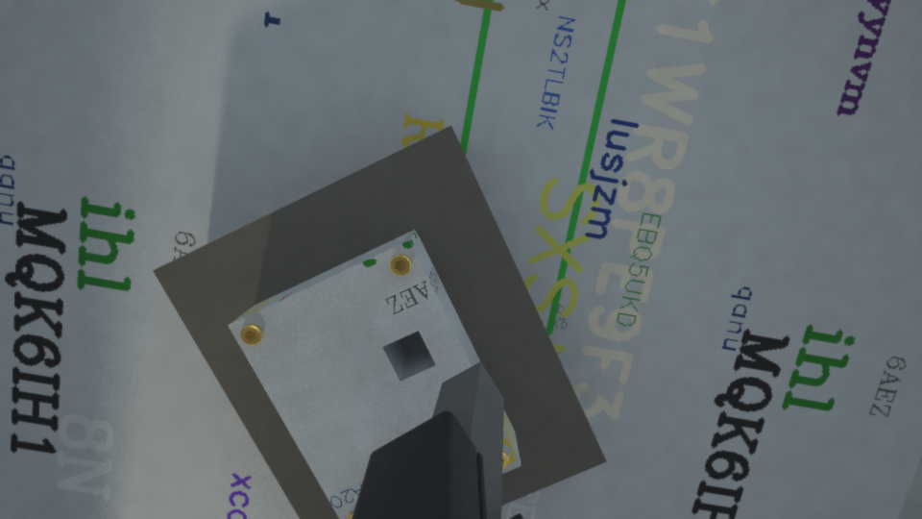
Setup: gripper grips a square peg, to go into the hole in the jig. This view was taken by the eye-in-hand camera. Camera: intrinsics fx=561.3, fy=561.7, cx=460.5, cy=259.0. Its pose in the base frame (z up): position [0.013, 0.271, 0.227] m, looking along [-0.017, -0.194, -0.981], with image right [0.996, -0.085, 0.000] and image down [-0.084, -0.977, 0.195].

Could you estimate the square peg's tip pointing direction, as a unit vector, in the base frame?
[0.08, -0.02, -1.00]
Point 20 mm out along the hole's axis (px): (402, 382)
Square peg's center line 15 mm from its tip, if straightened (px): (474, 416)
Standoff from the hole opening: 26.3 mm

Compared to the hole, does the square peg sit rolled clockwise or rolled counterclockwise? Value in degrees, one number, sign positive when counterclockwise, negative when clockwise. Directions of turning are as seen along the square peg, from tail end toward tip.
+6.3

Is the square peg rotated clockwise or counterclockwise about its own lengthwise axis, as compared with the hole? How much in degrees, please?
6.3° counterclockwise
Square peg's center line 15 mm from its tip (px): (469, 416)

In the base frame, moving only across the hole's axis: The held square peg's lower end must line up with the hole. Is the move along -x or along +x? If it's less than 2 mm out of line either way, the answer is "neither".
-x
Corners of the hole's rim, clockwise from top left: (382, 347), (418, 330), (436, 365), (400, 381)

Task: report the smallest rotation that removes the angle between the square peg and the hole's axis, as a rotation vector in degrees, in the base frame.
[1, 5, 0]

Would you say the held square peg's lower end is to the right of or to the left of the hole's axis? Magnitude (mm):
18.9 mm right

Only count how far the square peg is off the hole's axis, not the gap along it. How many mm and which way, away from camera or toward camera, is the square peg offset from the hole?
2.8 mm toward the camera.

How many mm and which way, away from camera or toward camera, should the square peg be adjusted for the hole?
2.8 mm away from the camera.
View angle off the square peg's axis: 23.9°
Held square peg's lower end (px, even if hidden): (473, 389)

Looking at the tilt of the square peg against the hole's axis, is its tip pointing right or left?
Right
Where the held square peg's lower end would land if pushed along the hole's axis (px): (471, 353)
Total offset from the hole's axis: 19.1 mm
